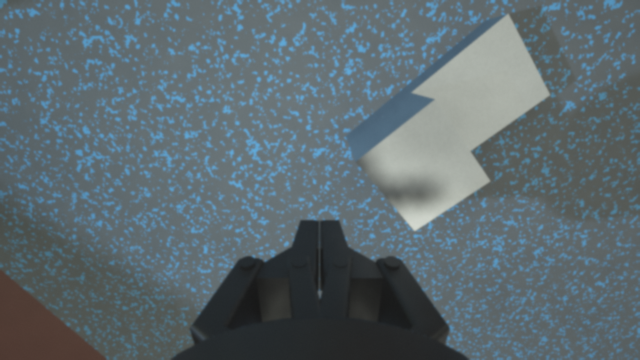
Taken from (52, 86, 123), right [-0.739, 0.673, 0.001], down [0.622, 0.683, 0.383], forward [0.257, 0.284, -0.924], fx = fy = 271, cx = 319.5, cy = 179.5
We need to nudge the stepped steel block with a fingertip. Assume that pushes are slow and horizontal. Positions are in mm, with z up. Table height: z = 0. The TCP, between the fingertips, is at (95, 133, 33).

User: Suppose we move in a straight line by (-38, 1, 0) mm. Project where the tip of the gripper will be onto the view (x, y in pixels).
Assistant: (399, 182)

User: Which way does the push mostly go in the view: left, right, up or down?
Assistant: right

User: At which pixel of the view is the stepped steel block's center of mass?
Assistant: (428, 134)

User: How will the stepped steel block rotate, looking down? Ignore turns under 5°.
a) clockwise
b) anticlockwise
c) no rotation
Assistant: c

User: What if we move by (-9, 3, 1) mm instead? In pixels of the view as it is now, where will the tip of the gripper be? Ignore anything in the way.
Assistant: (342, 233)

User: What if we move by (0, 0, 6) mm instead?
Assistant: (319, 250)
